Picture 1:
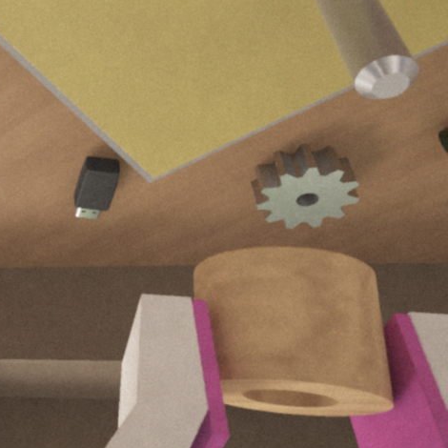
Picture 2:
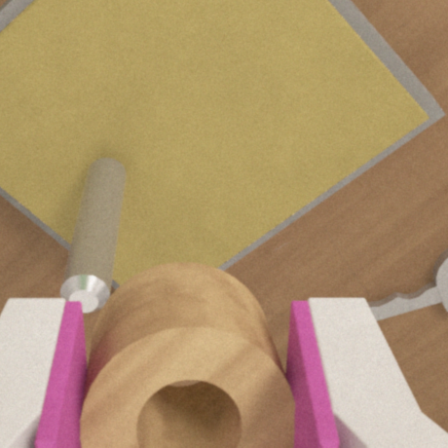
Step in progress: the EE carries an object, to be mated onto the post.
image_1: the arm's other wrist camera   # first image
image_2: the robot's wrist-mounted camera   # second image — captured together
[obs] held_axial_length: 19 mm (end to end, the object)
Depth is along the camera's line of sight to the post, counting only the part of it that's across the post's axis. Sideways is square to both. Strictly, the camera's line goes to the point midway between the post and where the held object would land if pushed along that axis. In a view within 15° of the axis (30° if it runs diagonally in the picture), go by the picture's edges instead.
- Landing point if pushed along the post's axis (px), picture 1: (247, 150)
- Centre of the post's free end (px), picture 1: (390, 85)
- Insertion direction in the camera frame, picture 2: [0.00, -0.42, 0.91]

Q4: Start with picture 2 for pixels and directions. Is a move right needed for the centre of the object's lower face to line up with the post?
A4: No

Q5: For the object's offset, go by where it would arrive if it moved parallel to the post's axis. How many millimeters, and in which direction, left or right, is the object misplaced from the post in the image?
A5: 16.7 mm, right

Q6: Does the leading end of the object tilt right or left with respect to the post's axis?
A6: Left
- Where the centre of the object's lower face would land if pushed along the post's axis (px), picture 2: (181, 229)
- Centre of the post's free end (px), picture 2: (83, 301)
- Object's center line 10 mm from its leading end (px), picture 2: (185, 386)
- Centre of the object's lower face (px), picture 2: (180, 345)
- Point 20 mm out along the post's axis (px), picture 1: (436, 174)
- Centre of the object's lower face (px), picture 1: (280, 274)

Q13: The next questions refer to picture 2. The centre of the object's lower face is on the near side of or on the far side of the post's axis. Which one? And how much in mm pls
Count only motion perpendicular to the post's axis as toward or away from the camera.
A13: 19.0 mm to the near side
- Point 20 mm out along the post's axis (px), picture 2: (67, 388)

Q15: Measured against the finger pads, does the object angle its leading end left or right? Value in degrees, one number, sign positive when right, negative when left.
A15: -3
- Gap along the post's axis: 27.3 mm
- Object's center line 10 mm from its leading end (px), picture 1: (285, 338)

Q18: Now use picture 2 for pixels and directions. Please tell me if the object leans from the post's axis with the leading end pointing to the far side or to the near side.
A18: Far side

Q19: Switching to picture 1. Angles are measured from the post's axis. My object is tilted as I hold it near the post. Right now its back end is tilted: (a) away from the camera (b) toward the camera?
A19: a

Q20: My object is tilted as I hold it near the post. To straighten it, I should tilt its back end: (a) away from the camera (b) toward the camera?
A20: b
